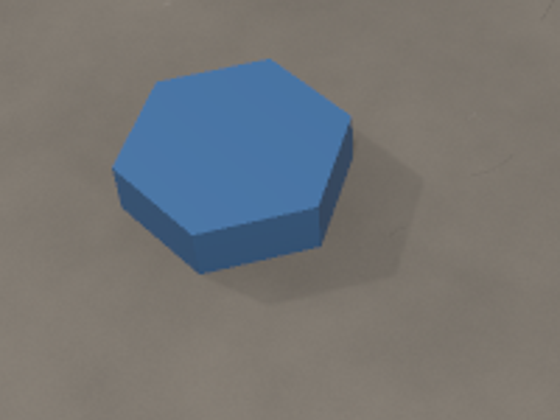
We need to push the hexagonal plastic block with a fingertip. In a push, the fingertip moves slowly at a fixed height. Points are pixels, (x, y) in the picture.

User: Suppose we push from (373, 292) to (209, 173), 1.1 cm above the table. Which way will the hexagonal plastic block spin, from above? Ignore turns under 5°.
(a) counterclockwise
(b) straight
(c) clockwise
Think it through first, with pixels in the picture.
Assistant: In the picture, it goes mostly left.
The center of mass is at (236, 162). Projected to the push's height, it's at (235, 157).
The push's line passes below the center of mass.
Pushing left, below the center of mass, turns it clockwise.
Answer: c
